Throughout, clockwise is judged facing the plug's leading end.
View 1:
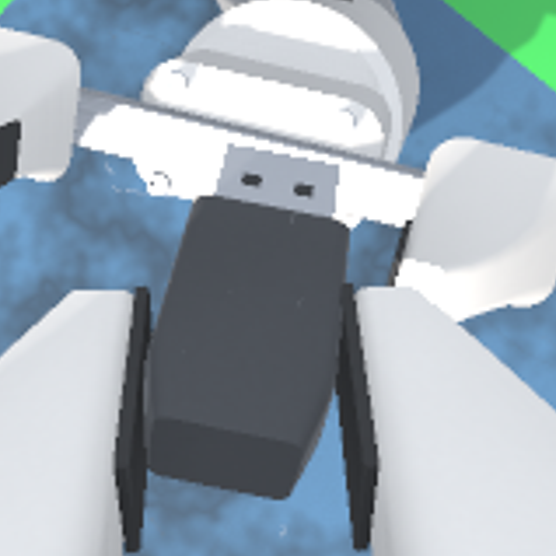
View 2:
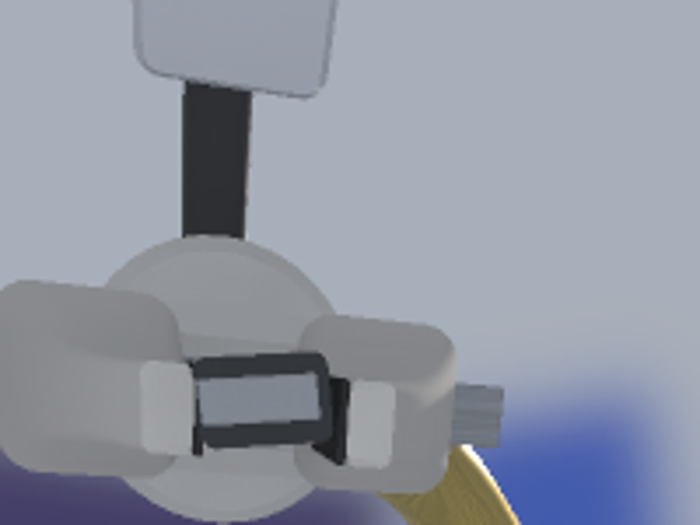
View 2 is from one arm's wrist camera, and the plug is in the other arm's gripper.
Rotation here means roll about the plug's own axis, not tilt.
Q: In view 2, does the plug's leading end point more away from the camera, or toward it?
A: toward
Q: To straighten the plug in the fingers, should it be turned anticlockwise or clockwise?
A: clockwise
